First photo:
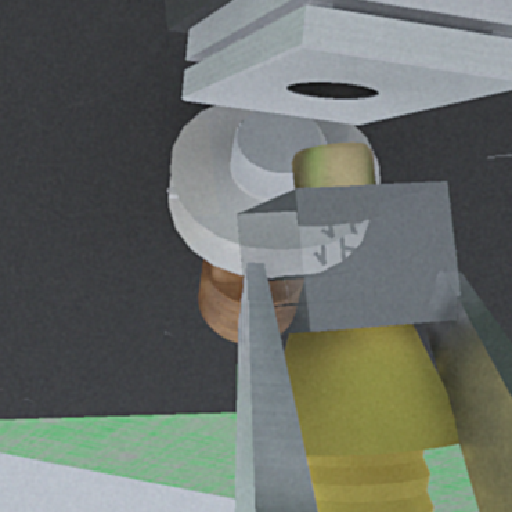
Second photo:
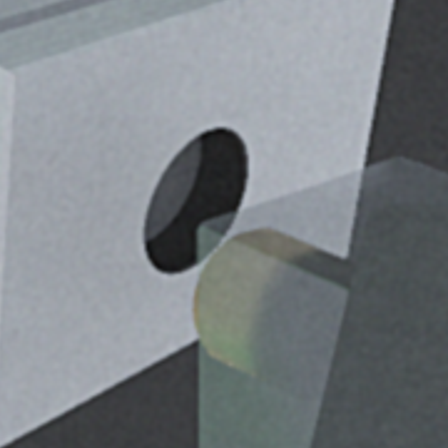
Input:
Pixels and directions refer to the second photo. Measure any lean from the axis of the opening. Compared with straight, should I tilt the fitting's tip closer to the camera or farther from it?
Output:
Closer to the camera.

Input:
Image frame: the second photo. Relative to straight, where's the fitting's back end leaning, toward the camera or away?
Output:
It's leaning toward the camera.

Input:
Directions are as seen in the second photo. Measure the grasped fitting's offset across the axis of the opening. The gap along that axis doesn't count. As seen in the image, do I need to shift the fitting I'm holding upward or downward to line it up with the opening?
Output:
upward

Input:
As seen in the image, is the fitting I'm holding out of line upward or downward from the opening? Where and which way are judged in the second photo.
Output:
downward

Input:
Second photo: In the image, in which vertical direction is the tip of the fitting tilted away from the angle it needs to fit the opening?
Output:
Down

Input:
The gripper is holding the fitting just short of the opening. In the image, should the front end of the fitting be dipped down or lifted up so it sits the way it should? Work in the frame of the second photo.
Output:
up

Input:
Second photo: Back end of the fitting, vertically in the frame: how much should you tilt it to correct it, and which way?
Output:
2.9°, down

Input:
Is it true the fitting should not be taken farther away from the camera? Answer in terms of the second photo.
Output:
No

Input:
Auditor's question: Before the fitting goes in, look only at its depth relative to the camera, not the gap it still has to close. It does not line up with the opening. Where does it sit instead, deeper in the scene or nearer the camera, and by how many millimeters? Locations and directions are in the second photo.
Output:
Nearer the camera, 3.4 mm

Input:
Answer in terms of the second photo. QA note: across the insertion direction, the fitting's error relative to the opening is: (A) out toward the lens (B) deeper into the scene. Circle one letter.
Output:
A
